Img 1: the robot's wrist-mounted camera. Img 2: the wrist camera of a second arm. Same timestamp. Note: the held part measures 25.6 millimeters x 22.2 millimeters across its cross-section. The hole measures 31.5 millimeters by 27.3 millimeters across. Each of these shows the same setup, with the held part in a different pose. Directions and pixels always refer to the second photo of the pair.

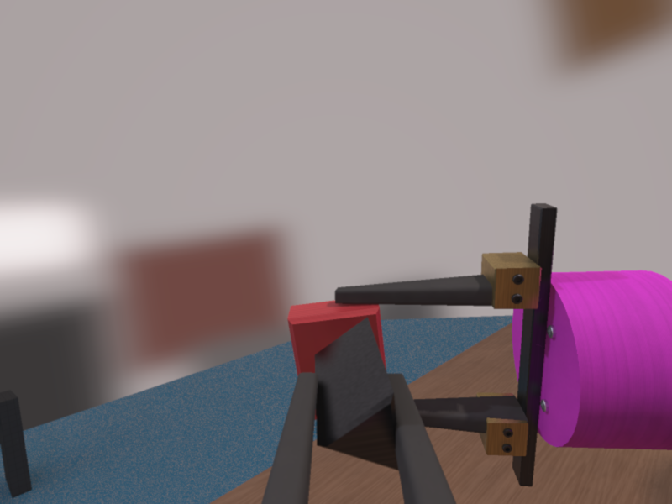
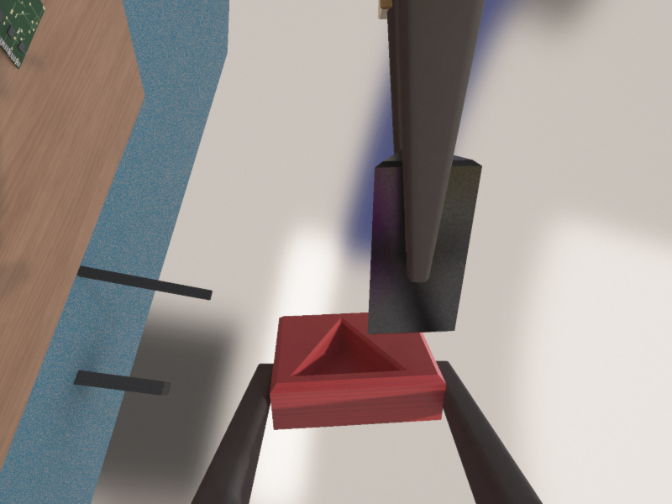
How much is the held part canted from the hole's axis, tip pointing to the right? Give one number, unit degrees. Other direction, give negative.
-1
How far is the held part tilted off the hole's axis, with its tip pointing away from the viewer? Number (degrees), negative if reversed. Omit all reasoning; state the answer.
3
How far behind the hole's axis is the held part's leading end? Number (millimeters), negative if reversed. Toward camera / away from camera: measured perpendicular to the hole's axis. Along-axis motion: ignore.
2
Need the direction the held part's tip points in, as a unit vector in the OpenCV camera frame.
[0.00, 0.89, 0.45]

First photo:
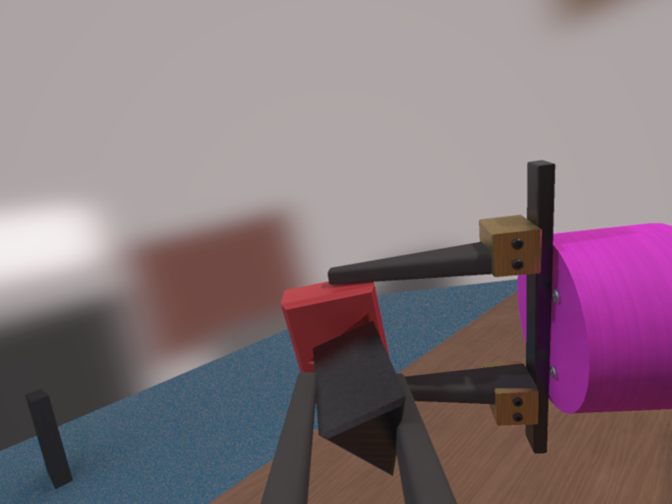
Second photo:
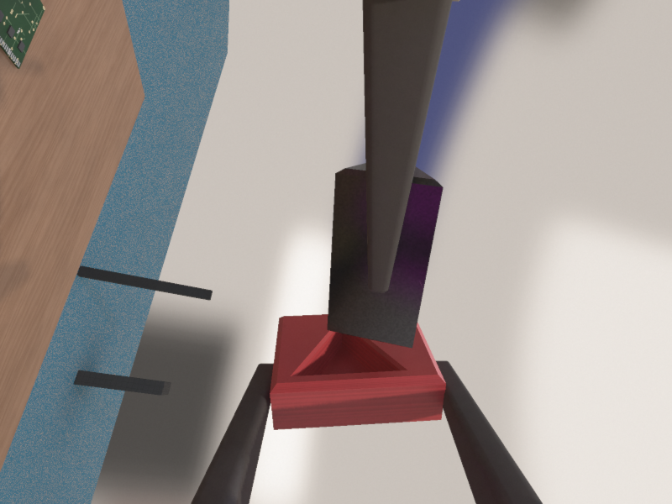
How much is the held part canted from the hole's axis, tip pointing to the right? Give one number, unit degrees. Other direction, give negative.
-4
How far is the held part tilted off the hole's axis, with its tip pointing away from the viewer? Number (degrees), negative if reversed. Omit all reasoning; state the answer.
5
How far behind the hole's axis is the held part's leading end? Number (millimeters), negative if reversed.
1
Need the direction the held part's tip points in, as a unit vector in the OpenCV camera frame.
[-0.05, 0.88, 0.48]

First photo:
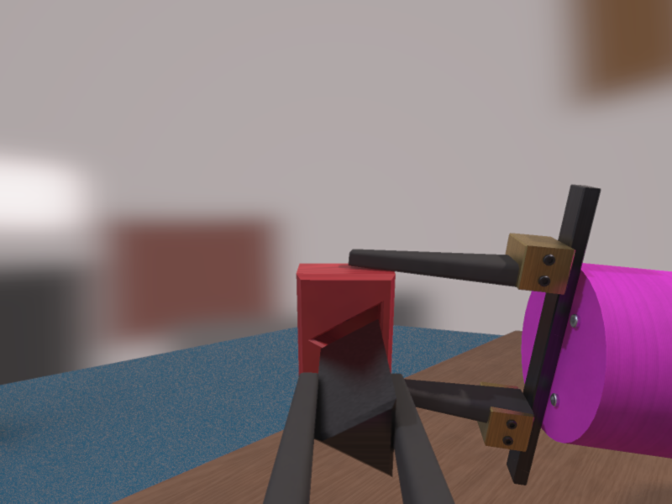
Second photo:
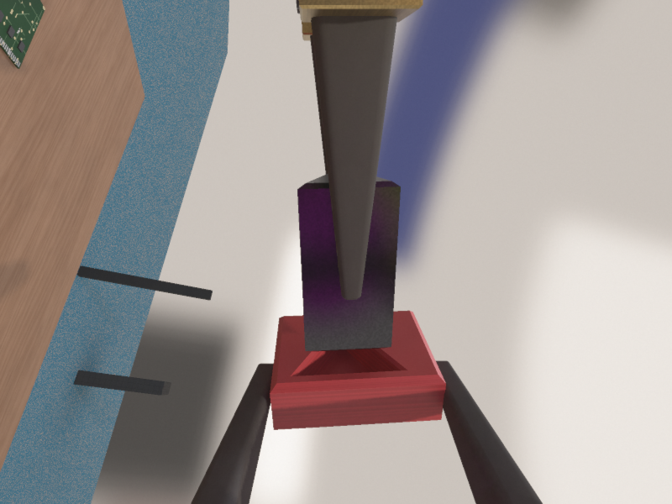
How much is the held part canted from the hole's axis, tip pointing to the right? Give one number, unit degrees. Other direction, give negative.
0
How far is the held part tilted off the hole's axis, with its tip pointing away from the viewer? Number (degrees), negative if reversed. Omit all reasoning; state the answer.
0
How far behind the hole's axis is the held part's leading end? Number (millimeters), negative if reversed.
0
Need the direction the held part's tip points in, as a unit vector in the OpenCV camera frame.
[0.01, 0.92, 0.40]
